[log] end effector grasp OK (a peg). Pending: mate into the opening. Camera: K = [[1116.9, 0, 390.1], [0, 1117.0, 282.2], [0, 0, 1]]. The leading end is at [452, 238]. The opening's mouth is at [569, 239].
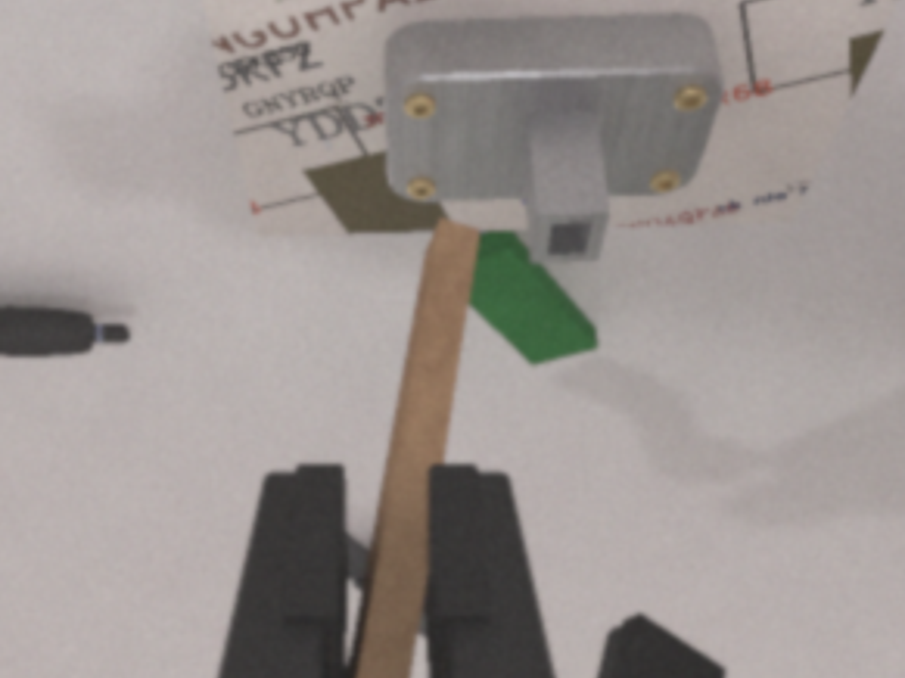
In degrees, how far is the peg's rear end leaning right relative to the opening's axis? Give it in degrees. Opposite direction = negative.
-9
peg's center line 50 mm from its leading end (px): [392, 589]
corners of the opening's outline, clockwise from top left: [551, 223], [592, 222], [585, 253], [546, 254]

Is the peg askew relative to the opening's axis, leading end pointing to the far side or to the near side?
far side
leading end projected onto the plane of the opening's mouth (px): [450, 194]

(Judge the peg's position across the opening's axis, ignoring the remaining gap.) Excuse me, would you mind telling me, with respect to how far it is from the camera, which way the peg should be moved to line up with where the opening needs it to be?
Farther from the camera

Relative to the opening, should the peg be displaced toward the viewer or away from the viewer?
Away from the viewer
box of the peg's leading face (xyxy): [425, 215, 480, 260]

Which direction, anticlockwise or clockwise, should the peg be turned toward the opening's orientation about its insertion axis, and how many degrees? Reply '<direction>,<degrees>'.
anticlockwise,15

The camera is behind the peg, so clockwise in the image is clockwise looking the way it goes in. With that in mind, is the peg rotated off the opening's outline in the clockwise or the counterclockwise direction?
It's rotated off in the clockwise direction.

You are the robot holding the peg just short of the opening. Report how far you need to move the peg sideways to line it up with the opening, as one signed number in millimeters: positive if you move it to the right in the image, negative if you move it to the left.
+16.5 mm

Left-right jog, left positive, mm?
-16.5 mm
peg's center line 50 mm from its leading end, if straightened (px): [469, 607]
